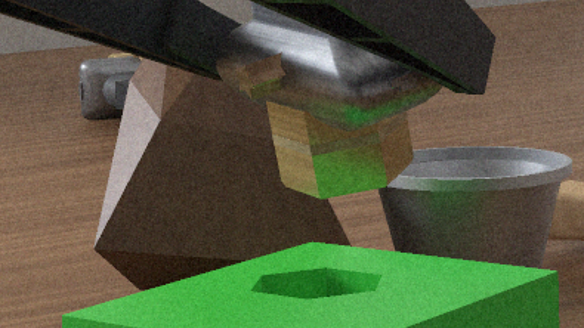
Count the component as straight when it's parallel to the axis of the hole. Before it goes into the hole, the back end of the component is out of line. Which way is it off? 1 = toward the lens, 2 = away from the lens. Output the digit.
1

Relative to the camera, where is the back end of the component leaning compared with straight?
Toward the camera

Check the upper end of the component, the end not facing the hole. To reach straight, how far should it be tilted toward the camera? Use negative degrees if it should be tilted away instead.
-10.2°

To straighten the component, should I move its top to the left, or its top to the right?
Top to the right

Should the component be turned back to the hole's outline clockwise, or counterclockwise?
counterclockwise

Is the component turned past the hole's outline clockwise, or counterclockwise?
clockwise

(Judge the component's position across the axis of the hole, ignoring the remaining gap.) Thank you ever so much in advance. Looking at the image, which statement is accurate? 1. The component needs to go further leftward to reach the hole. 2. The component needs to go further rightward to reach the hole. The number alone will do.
1
